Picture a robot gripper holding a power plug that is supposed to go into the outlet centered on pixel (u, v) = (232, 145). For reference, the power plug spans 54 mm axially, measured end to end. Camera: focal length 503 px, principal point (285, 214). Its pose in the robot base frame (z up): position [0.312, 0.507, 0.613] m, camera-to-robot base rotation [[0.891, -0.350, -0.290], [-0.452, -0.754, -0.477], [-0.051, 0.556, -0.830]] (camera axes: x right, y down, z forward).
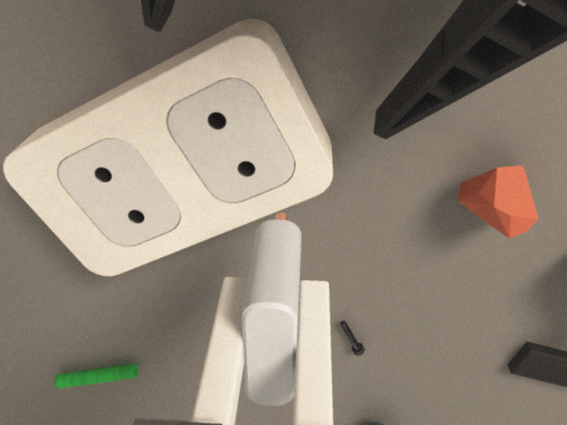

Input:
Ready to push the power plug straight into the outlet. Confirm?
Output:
No. Twist the power plug 28 degrees anticlockwise, as seen from its back end. Move the power plug 22.1 mm to the left and 29.8 mm nearer to the camera. Then guide it straight in.

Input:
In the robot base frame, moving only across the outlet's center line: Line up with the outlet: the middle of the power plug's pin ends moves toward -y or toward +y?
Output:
+y

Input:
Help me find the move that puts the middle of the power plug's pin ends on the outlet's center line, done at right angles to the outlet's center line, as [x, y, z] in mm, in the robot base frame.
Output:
[0.7, 37.0, 0.0]

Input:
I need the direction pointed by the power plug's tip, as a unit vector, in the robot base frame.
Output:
[0.00, 0.00, -1.00]
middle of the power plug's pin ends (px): (281, 239)
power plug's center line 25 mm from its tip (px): (276, 287)
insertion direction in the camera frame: [0.05, -0.56, 0.83]
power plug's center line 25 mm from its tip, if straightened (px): (276, 287)
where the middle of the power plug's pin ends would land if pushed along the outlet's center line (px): (282, 230)
